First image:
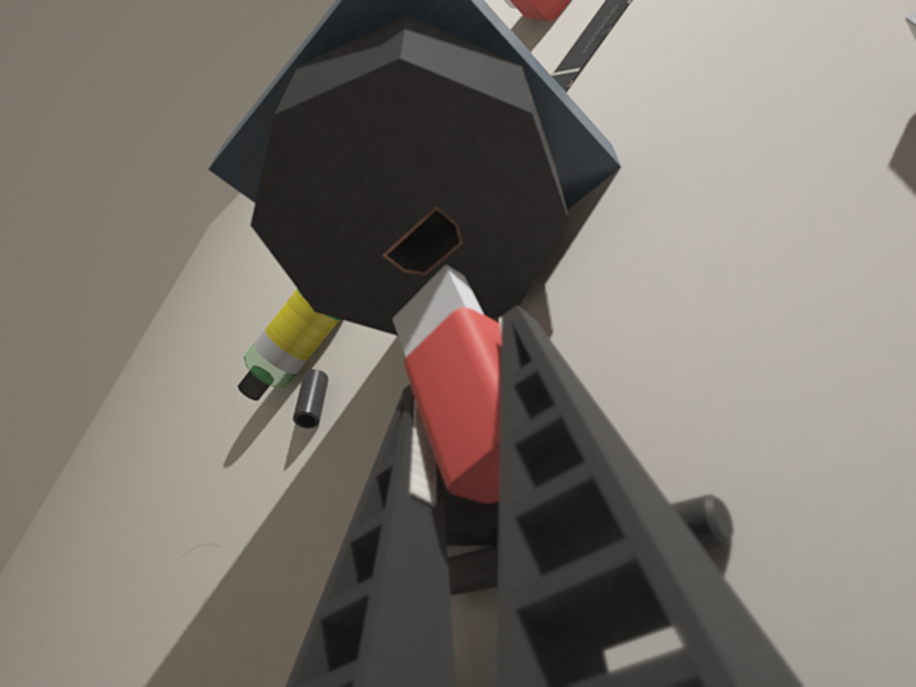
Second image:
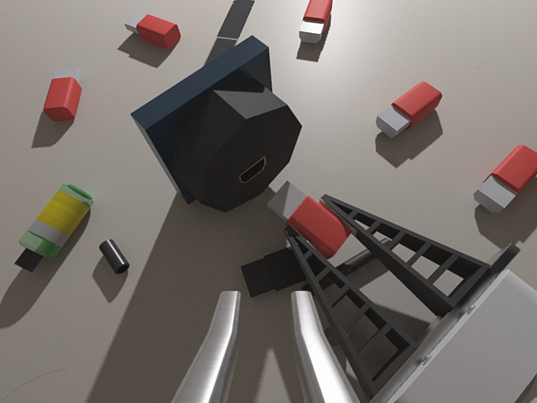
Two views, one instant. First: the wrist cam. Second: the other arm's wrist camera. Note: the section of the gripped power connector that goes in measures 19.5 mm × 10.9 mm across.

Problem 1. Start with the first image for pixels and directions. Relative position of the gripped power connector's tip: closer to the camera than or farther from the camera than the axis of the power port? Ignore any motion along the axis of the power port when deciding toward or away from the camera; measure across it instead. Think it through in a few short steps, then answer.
The first image: leading end at [433, 300], power port at [426, 245]
The second image: leading end at [276, 194], power port at [253, 171]
Let g be the gap along the axis, d the offset away from the first image's camera, and s the offset to the right in the first image
s ≈ 2.5 mm
In the first image it looks 13.2 mm out along the axis: 0.56 g + 0.83 d - 0.01 s = 13.2
In the second image it looks 20.4 mm out along the axis: 0.88 g + 0.18 d + 0.43 s = 20.4
Solving: g = 21.7 mm, d = 1.3 mm
Answer: Farther
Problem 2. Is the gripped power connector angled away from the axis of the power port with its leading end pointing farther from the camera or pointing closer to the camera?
Closer
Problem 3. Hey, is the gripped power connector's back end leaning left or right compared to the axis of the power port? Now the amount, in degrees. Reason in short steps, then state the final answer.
Leading end at [433, 300]
30 mm back along its center line: [472, 390]
If it were straight, that would be at [431, 389]
The difference has a component of 41.6 px right
At about 4.67 px/mm, that's 41.6 / 4.67 = 8.9 mm
Its back end leans asin(8.9 / 30) = 17° that way, so its leading end points left
Answer: Right, 17°
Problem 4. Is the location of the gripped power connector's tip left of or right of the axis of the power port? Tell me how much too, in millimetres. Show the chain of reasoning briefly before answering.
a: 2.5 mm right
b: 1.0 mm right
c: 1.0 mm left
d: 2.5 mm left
Leading end at [433, 300], power port at [426, 245]
Gap along the axis ≈ 21.6 mm
Pushed straight in, it lands at [435, 250]
Its miss has a component of 9.1 px right
Scale that way ≈ 3.69 px/mm
Offset = 9.1 / 3.69 = 2.5 mm
Answer: a
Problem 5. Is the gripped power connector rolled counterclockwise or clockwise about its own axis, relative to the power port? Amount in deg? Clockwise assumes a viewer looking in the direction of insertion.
0°
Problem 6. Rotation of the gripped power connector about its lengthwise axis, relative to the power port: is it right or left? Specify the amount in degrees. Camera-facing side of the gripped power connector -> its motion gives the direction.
0°
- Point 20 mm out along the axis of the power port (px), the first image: [424, 291]
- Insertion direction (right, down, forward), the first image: [-0.01, -0.68, 0.73]
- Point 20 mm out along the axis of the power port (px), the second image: [273, 190]
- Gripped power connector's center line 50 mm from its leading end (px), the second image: [338, 244]
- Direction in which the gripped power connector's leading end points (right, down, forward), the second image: [-0.77, -0.63, 0.11]
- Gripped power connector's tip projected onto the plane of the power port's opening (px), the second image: [254, 173]
